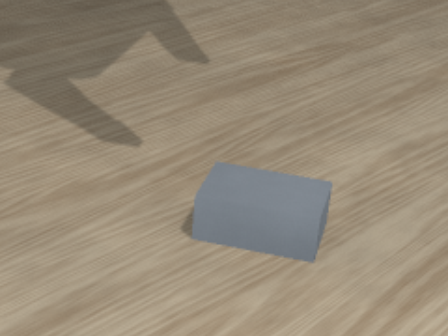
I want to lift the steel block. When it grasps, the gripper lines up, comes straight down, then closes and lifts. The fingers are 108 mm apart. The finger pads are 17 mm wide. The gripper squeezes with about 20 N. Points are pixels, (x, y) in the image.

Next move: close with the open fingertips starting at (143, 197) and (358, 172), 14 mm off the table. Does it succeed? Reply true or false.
false
